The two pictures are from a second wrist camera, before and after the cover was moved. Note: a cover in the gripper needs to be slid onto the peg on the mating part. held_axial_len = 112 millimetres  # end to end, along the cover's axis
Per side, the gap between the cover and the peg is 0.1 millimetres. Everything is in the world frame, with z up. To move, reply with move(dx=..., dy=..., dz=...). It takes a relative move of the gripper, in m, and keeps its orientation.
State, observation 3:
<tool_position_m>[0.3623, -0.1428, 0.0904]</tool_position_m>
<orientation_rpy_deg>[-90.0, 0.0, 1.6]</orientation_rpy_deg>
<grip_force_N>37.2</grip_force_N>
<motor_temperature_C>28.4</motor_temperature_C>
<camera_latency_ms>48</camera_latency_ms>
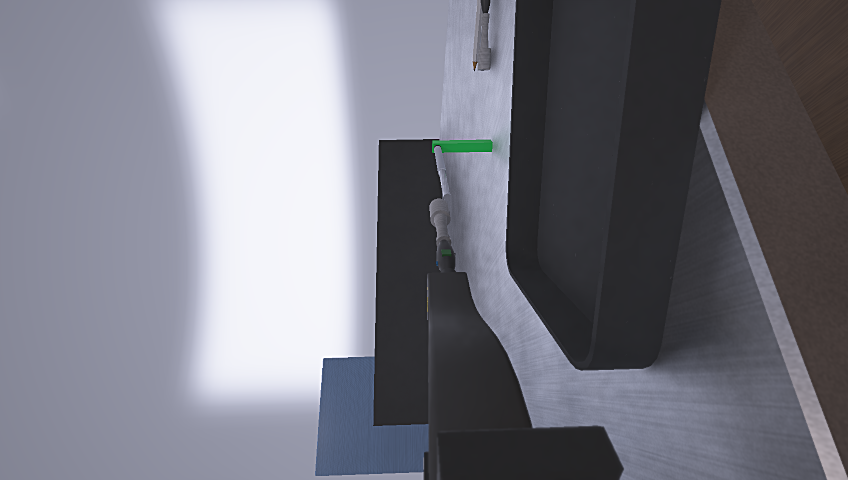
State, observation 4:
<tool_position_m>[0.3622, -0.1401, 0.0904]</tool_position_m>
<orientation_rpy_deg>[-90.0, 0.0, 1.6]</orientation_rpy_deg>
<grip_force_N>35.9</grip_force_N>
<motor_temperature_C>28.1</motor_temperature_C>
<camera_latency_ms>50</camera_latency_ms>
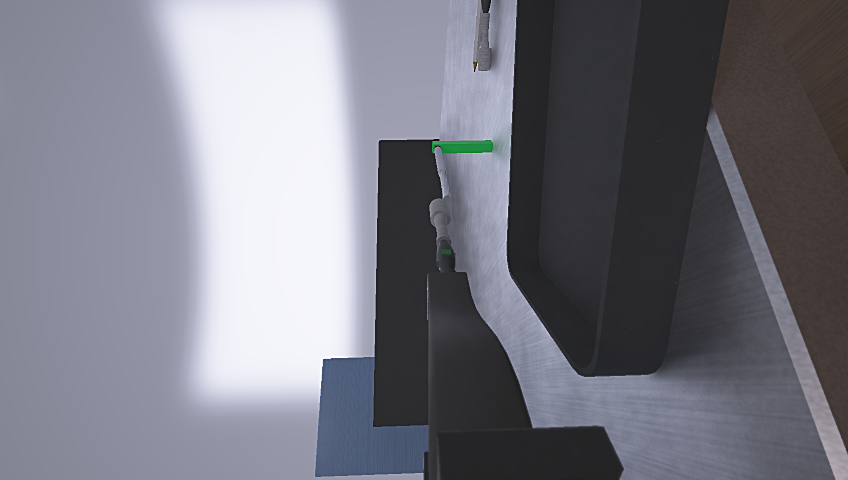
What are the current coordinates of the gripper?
[0.3622, -0.1401, 0.0904]
